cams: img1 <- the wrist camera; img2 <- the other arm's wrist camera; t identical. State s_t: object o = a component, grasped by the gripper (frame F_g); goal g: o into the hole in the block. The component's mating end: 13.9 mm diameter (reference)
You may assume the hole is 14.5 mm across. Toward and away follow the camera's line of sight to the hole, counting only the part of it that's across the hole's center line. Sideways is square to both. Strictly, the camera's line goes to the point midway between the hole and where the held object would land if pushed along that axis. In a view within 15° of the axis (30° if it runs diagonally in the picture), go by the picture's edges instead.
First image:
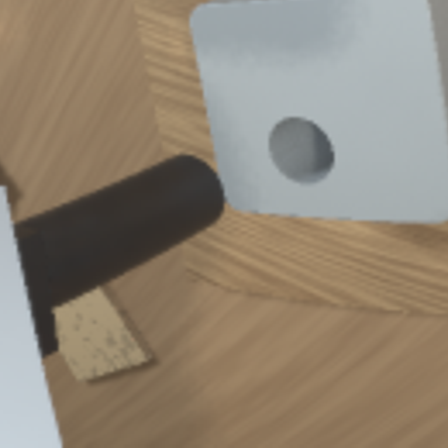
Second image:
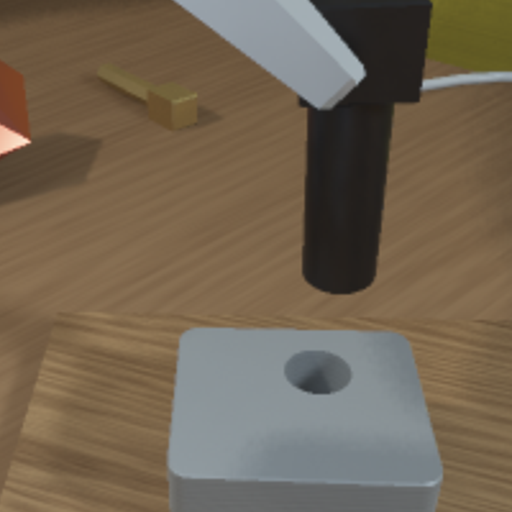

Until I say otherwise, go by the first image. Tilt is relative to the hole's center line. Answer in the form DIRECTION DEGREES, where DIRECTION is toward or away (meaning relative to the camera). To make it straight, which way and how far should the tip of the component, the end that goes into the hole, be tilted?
toward 4.3

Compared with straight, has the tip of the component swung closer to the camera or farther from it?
farther

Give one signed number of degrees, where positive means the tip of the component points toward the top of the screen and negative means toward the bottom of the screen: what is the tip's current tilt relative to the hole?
-3.1

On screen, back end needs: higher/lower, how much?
Lower, 3.1°

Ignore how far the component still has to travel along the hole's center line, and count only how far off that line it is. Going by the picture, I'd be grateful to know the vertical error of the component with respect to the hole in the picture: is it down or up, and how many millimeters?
Up, 5 mm

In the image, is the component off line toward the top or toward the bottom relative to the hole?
Toward the top

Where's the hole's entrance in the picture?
x=300, y=151

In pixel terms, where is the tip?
x=193, y=190

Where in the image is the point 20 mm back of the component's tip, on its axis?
x=109, y=232

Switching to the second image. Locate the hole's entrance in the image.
x=317, y=371

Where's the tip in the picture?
x=338, y=273

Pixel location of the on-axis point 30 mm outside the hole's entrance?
x=328, y=254

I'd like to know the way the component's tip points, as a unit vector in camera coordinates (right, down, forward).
[0.08, 0.77, 0.63]

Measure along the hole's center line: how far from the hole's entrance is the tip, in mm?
29 mm

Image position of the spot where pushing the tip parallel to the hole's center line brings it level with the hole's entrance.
x=326, y=388

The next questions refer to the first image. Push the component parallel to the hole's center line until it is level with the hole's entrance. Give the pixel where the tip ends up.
x=289, y=126
